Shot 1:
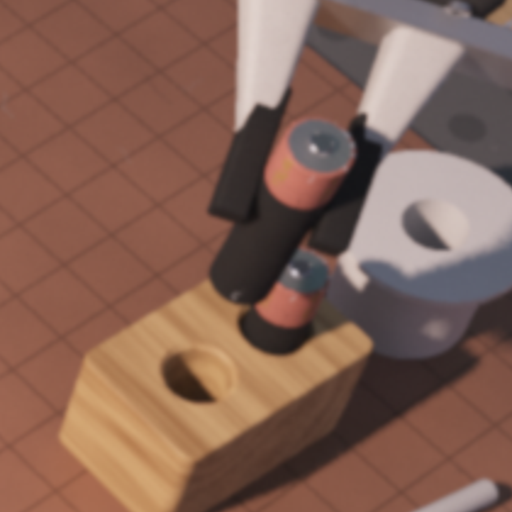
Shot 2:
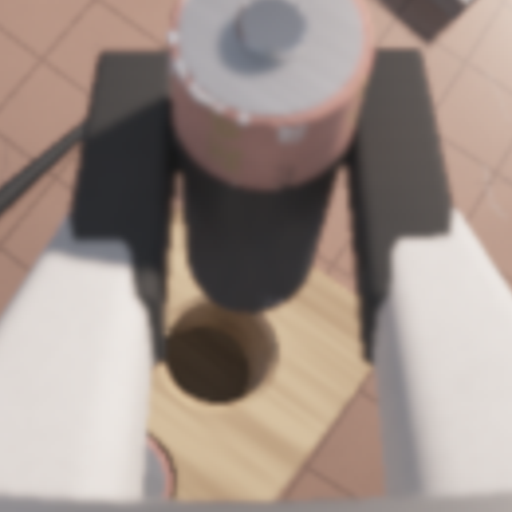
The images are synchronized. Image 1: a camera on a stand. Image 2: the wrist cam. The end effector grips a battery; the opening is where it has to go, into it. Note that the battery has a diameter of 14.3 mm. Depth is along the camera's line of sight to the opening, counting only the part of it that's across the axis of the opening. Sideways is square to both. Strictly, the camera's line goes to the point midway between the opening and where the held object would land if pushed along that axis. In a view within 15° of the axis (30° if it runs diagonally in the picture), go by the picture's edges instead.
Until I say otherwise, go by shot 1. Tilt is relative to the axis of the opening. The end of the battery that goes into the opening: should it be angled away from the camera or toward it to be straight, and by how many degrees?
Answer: Toward the camera, 5°
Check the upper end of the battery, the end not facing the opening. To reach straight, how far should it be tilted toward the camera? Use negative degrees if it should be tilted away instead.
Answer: -5°
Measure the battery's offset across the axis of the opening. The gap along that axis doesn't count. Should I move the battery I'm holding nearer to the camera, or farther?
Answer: I should move it farther.
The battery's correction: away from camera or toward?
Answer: Away from the camera.
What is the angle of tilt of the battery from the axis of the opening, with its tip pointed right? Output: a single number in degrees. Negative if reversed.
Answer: -5
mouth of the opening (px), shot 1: (198, 373)
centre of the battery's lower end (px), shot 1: (240, 279)
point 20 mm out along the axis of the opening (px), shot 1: (220, 320)
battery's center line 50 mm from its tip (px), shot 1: (320, 146)
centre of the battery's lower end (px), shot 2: (249, 253)
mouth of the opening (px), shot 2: (218, 352)
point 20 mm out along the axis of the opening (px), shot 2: (231, 334)
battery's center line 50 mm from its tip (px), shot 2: (271, 31)
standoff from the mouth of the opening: 41.9 mm
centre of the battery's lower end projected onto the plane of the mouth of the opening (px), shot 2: (216, 311)
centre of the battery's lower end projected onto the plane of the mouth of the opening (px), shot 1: (194, 394)
